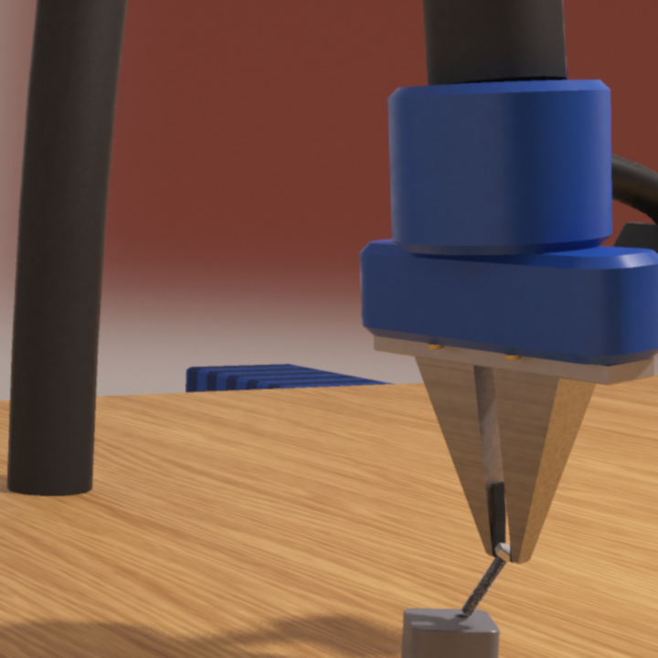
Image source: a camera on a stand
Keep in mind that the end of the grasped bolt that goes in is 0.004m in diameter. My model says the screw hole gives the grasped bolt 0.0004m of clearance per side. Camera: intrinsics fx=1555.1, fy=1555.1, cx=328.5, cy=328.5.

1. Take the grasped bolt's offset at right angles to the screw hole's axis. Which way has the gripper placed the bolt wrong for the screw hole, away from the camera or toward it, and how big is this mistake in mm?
Toward the camera, 2.9 mm.
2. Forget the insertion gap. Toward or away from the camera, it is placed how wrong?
Too much toward the camera
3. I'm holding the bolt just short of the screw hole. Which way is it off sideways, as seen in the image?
Right.
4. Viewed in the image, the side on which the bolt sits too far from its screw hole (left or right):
Right
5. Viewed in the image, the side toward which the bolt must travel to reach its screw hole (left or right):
Left
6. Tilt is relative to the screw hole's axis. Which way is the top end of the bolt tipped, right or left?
It's tipped right.
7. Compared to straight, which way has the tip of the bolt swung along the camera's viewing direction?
Away from the camera
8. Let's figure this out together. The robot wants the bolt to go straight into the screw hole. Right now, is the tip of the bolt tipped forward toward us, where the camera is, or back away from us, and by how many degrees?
Back away from us, 14 degrees.
